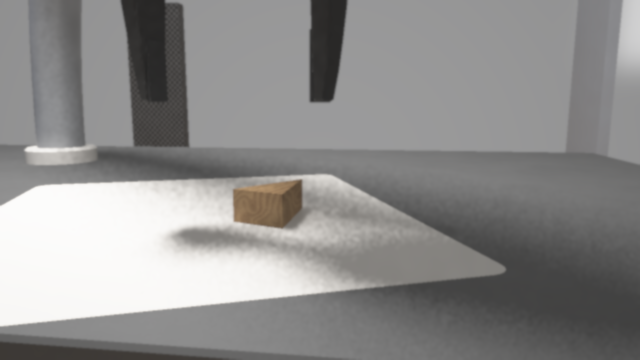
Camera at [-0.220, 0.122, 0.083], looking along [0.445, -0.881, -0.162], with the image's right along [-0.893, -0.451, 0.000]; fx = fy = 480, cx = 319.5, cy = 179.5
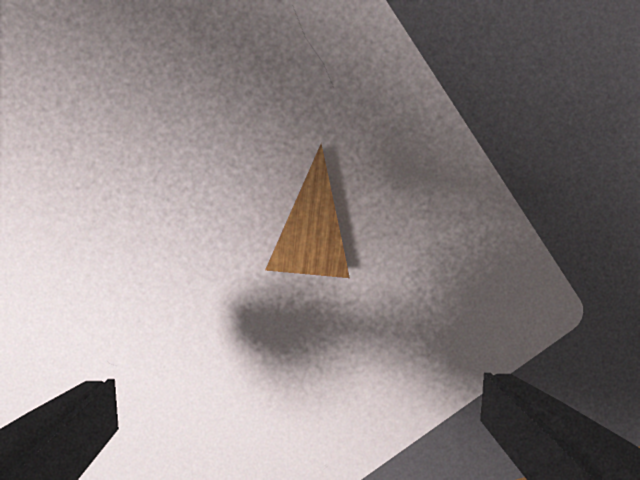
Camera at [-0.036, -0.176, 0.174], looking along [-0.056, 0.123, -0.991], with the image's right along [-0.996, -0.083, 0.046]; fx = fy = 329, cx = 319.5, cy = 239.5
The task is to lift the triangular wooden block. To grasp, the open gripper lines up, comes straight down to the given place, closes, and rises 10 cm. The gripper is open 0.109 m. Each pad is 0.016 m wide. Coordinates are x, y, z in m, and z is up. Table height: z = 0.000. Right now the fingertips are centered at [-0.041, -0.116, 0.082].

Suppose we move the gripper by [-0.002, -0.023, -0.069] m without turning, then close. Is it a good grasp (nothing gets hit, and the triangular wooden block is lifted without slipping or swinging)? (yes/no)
yes

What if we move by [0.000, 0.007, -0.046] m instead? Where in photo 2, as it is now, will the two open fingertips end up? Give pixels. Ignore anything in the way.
[177, 351] and [424, 348]

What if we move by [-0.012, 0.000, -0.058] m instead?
[214, 328] and [442, 325]

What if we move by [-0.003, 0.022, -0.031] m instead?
[169, 405] and [440, 400]

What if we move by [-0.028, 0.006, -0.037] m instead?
[237, 363] and [496, 359]

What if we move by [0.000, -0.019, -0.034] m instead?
[167, 303] and [443, 301]
